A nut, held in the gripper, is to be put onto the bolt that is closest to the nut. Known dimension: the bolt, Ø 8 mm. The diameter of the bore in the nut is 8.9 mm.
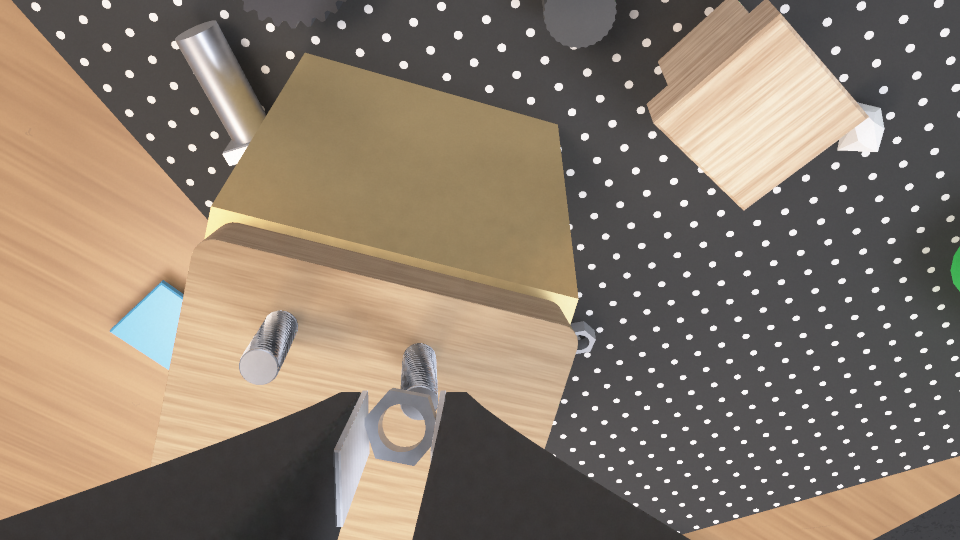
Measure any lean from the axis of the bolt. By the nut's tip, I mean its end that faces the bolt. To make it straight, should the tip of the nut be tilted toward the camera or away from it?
The tip should be tilted 19.4° toward the camera.
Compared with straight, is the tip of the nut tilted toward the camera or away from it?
The tip is tilted 19.4° away from the camera.
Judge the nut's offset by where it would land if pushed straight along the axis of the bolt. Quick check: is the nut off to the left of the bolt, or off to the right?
It's off to the left.
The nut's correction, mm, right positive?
2.7 mm
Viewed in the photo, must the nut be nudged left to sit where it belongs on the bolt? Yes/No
No
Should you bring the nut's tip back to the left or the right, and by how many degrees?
The left, 4.9°
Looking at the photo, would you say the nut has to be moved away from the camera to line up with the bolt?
No
